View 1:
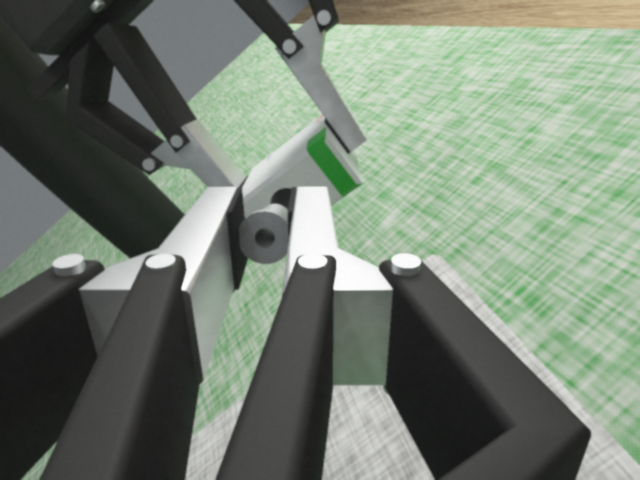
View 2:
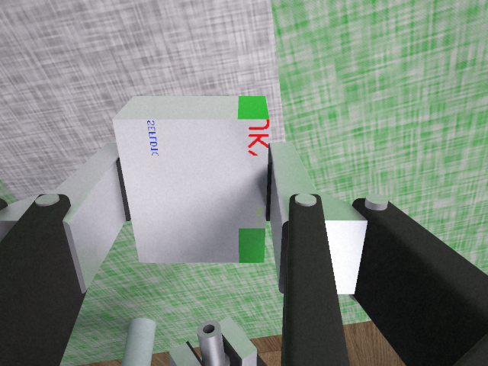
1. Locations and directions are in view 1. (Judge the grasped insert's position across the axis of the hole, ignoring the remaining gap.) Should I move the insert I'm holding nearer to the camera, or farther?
I should move it farther.

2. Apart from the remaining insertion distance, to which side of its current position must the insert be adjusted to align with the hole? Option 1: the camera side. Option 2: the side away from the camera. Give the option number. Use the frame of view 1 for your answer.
2

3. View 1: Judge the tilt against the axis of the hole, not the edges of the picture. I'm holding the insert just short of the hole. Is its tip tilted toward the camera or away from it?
Away from the camera.

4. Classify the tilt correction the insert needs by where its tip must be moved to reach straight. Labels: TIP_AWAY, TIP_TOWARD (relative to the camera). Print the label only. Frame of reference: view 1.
TIP_TOWARD

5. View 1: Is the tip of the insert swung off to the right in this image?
Yes.

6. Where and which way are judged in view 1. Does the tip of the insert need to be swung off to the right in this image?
No.

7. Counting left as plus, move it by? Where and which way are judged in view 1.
-2.4 mm

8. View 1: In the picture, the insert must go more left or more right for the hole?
More right
